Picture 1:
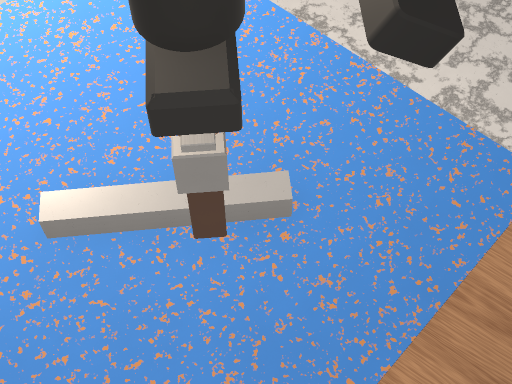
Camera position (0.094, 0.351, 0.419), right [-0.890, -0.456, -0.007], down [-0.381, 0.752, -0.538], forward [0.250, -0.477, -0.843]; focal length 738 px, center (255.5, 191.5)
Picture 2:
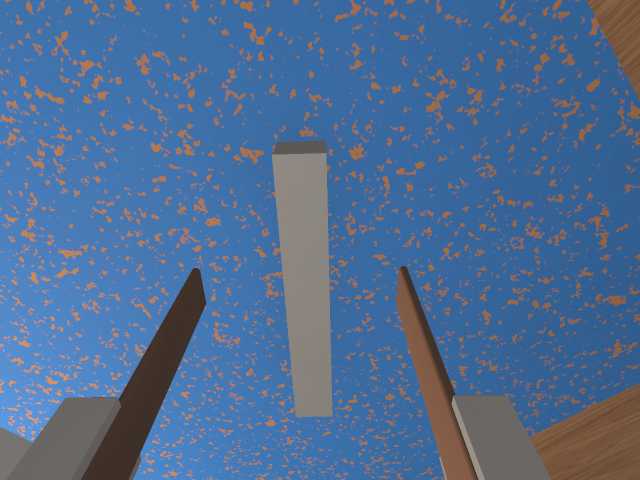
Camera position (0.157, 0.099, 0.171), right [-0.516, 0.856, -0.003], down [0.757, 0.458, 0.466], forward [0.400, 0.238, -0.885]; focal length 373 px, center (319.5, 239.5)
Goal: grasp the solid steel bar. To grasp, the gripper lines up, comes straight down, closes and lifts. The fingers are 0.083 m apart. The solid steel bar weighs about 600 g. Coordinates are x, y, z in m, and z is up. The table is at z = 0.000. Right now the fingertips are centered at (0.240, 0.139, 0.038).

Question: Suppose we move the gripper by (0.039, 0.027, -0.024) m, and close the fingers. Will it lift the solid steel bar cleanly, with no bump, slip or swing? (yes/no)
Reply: yes

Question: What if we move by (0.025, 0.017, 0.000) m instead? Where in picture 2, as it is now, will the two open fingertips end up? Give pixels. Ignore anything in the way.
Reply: (216, 338) and (394, 337)

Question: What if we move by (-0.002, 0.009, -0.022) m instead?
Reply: (234, 264) and (405, 263)

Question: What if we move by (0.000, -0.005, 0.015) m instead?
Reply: (180, 303) and (393, 301)
